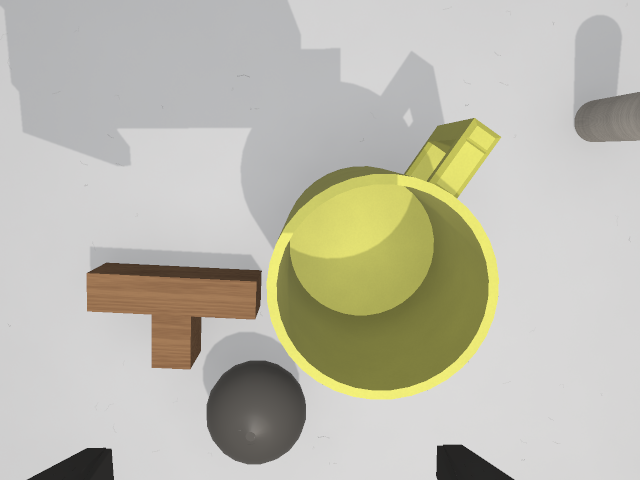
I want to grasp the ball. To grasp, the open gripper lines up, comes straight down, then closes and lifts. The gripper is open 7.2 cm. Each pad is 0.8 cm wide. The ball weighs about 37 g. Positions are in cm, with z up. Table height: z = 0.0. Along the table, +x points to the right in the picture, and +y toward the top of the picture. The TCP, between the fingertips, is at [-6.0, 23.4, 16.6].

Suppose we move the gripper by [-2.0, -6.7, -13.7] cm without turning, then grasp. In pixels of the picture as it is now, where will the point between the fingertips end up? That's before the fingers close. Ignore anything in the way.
[256, 431]

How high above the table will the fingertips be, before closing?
2.9 cm

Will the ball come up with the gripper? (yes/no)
yes
